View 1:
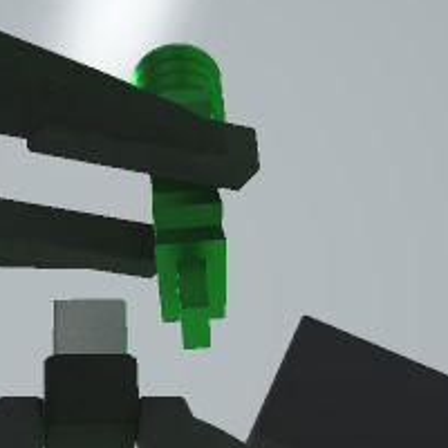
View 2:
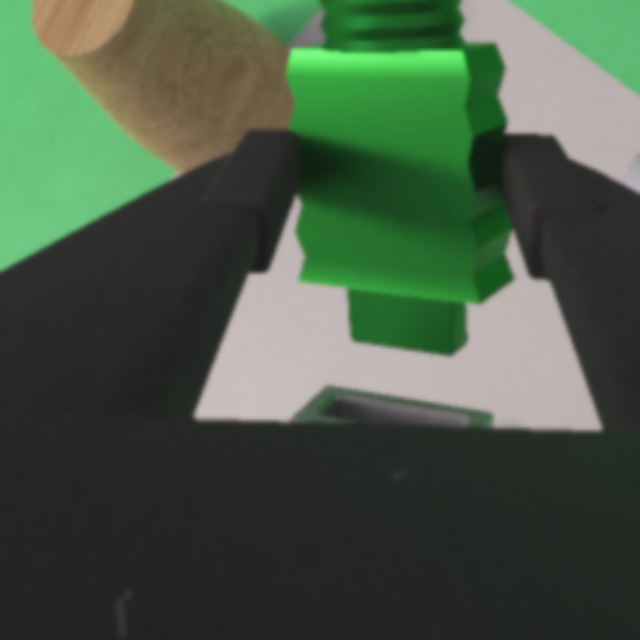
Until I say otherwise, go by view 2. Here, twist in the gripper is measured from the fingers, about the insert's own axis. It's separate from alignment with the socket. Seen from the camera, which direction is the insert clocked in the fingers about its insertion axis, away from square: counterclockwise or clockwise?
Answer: clockwise
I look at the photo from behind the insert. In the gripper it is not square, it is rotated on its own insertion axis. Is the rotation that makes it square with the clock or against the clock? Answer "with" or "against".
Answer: against
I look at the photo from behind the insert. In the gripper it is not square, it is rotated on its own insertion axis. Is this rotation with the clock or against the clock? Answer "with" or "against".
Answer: with
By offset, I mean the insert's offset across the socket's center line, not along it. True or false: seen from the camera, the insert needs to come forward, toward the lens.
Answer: True
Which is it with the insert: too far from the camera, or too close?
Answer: Too far from the camera, 22.0 mm.
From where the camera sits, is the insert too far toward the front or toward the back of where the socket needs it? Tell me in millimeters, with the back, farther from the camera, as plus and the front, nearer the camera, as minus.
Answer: +22.0 mm
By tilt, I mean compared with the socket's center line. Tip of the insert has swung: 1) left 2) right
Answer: 2
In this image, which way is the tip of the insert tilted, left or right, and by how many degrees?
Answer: Right, 3 degrees
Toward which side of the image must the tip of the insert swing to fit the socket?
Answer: Left
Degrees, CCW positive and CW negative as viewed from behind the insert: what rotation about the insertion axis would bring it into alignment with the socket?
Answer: 8°
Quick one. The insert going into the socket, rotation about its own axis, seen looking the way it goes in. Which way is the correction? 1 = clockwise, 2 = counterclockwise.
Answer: 2
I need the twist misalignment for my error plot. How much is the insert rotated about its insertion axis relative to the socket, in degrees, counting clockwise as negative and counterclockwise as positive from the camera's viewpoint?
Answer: -8°
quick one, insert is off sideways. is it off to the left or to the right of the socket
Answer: to the right
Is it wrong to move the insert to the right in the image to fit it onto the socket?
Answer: Yes
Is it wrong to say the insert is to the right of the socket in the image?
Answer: No
